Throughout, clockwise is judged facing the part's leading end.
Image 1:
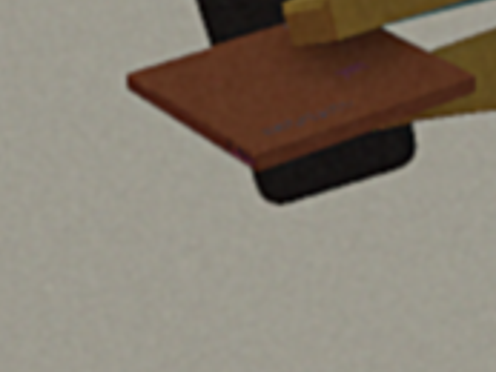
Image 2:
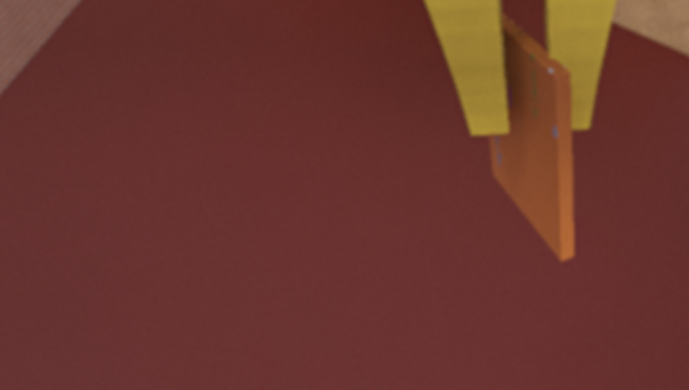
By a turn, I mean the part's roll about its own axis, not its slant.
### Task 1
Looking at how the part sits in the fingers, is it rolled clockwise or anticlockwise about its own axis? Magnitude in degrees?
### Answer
25.5 degrees clockwise

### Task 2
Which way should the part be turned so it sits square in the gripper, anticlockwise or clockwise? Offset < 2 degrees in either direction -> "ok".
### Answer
anticlockwise
